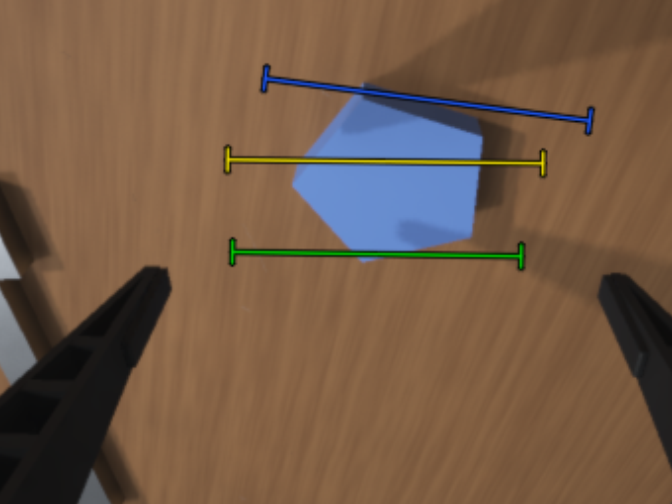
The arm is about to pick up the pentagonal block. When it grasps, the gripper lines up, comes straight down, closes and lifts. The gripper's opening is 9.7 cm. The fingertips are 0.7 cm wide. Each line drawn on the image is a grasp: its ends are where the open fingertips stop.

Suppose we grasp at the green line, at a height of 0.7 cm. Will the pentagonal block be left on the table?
Yes
